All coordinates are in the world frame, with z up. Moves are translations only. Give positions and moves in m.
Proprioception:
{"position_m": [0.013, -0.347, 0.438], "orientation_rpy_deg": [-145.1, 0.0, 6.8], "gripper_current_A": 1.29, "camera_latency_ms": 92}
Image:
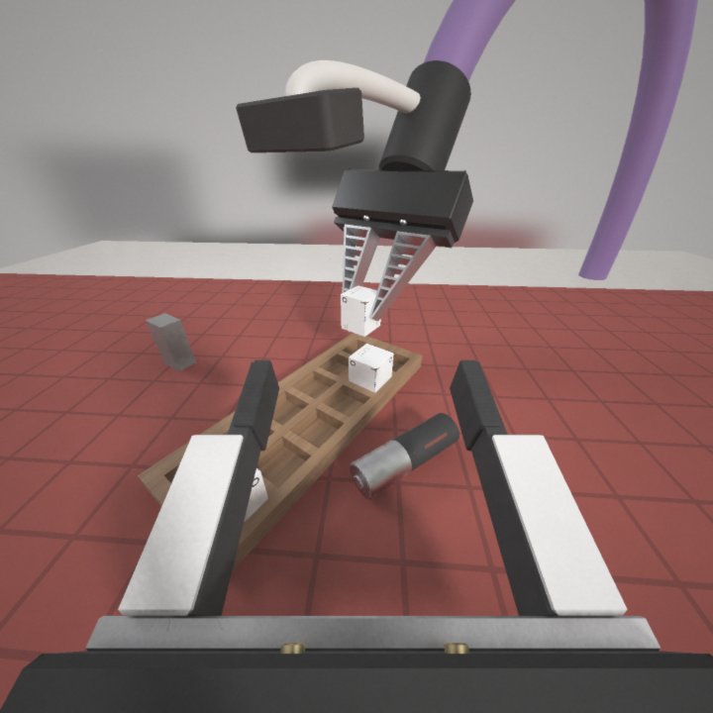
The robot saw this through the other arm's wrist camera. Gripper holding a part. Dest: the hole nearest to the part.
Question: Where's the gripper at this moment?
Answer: [0.013, -0.347, 0.438]
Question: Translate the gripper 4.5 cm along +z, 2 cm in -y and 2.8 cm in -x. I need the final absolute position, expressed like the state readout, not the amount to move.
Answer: [-0.015, -0.367, 0.483]
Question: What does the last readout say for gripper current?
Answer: 1.29 A
